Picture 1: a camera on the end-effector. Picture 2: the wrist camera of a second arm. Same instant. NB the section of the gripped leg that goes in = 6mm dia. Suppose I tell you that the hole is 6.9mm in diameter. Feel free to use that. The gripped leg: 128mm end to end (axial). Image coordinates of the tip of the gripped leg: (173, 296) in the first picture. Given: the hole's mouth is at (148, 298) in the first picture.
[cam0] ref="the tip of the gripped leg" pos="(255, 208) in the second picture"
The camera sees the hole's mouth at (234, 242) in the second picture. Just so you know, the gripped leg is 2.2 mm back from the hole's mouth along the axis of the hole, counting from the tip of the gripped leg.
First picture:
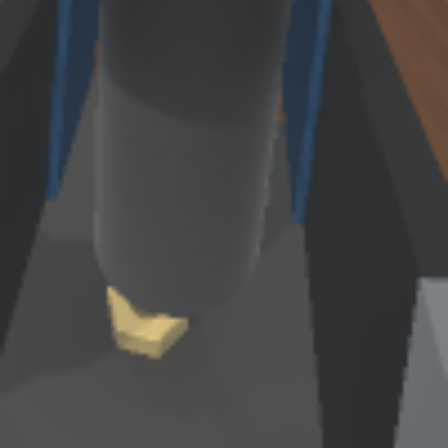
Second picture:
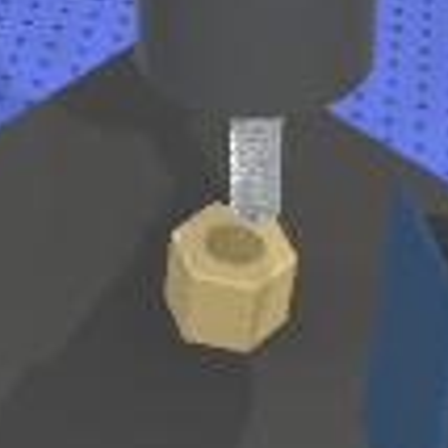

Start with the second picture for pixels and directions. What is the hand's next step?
Swing the gripped leg's top 6.9° to the right and 3.1° toward the viewer, pivoting on its tip. Shift the gripped leg 1.8 mm to the left and 3.9 mm toward the viewer. Then push it straight in.
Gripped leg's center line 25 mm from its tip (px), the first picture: (178, 228)
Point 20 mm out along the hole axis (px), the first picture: (148, 260)
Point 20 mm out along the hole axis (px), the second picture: (254, 110)
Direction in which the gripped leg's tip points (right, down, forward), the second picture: [0.04, 0.81, 0.58]
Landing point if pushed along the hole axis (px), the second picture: (253, 222)
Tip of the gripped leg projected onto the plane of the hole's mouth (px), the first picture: (172, 300)
